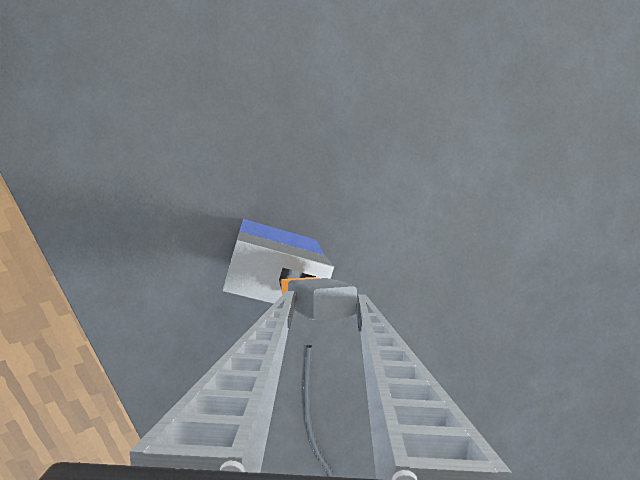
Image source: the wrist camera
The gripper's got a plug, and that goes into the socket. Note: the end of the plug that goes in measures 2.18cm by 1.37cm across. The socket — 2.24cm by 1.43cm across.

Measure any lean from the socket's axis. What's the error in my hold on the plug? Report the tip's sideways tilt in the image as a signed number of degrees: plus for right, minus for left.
-16.4°
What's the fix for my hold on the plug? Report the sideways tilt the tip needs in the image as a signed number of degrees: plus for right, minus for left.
16.4°
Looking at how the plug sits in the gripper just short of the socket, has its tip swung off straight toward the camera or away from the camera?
Its tip has swung 2.7° away from the camera.
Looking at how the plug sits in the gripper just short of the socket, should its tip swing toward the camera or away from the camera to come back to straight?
Its tip should swing 2.7° toward the camera.
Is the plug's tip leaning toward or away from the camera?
It's leaning away from the camera.
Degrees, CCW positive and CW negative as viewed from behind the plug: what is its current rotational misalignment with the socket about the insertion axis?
15.5°
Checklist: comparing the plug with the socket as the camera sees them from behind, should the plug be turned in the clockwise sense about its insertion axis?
Yes
